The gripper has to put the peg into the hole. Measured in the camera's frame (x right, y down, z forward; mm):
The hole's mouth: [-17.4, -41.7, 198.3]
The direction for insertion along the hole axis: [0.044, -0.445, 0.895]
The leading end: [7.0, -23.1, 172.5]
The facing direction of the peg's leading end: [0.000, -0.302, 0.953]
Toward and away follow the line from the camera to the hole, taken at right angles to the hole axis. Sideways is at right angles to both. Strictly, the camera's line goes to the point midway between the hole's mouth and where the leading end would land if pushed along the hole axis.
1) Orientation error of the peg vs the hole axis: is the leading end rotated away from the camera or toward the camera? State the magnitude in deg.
9 degrees away
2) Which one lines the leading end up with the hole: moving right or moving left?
Left
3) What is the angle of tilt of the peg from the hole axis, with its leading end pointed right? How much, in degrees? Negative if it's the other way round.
0
